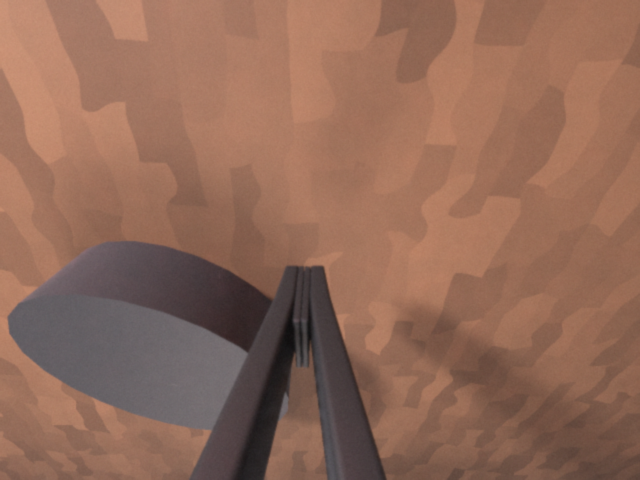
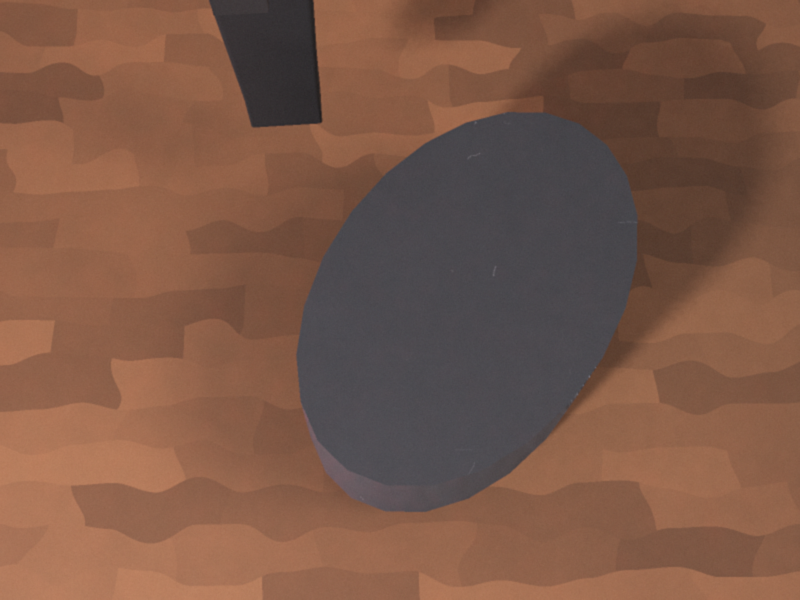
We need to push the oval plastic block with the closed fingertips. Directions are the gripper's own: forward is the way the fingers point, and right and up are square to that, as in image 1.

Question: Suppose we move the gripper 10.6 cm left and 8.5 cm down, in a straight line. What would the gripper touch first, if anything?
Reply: The oval plastic block

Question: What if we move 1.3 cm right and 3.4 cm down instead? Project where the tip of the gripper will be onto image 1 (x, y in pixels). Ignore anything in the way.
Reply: [335, 344]

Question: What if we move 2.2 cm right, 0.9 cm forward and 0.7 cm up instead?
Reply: [358, 262]

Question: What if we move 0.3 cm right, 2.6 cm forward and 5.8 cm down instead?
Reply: [314, 333]
